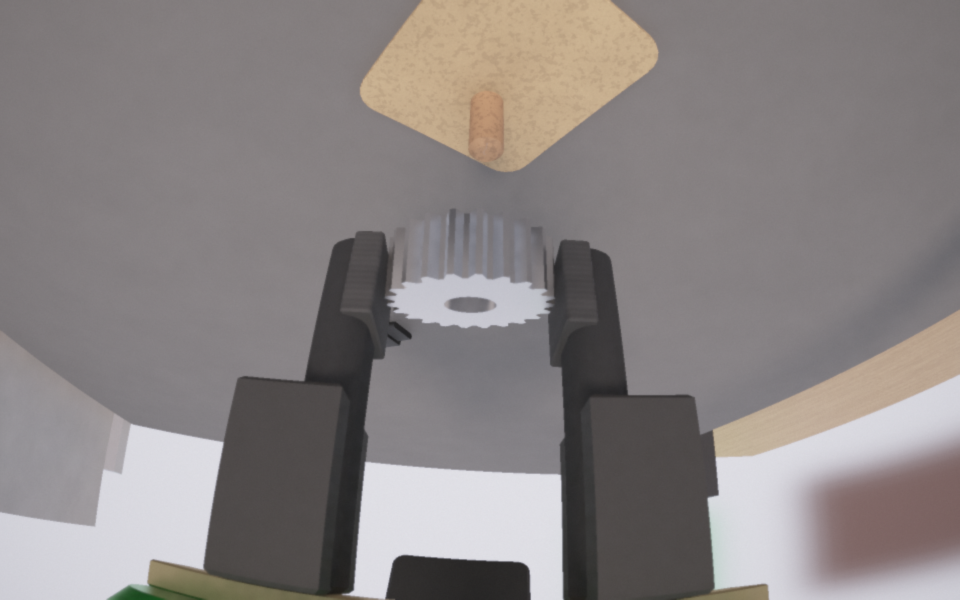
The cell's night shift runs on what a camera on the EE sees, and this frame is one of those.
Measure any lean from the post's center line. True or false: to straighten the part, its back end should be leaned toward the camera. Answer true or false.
true
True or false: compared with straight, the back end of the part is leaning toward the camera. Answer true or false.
false
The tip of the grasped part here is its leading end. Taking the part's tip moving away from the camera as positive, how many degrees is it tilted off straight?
-9°
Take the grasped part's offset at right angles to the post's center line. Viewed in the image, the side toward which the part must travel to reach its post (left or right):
Right
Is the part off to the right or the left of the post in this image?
The left
